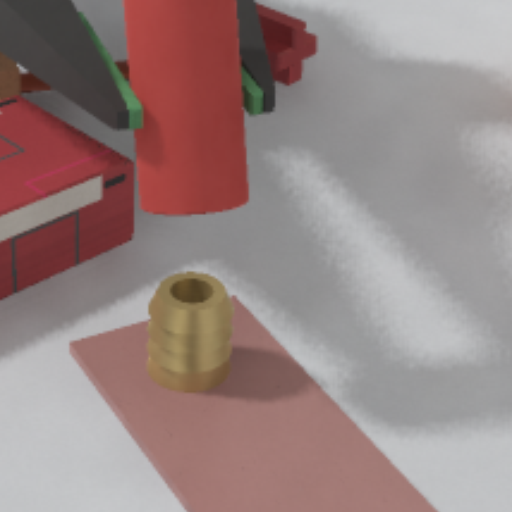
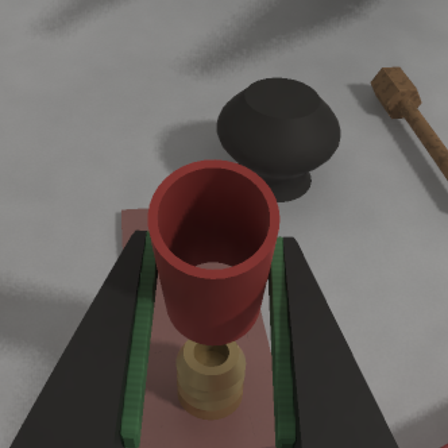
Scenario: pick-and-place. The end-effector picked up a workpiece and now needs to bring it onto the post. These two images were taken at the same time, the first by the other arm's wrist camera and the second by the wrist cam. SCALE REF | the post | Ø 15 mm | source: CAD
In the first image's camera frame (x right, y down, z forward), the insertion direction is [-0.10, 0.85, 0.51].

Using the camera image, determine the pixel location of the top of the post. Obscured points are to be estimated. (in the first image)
(191,290)
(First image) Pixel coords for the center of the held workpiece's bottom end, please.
(195,204)
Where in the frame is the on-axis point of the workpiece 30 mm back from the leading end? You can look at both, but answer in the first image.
(181,23)
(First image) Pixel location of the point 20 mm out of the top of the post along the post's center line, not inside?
(195,192)
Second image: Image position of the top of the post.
(211,352)
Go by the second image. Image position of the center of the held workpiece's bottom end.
(213,300)
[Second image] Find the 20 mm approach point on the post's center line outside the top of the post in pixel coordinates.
(213,291)
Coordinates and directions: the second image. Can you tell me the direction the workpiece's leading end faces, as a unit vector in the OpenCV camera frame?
[-0.06, 0.53, 0.84]
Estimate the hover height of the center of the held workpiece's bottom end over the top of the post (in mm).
17.6 mm
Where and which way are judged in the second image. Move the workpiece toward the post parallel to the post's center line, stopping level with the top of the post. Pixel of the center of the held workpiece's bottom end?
(211,352)
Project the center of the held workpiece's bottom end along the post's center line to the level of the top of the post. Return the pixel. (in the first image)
(191,290)
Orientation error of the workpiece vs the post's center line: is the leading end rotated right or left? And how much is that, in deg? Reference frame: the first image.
Right, 6.3°
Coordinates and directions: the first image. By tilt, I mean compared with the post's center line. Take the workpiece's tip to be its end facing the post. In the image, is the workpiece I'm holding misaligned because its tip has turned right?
Yes
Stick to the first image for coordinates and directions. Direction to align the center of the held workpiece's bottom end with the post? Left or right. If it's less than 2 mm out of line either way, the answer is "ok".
ok
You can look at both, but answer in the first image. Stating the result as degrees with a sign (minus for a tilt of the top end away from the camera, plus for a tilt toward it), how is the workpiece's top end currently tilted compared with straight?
-20.3°
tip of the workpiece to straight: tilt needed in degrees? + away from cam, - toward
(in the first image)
+20.3°
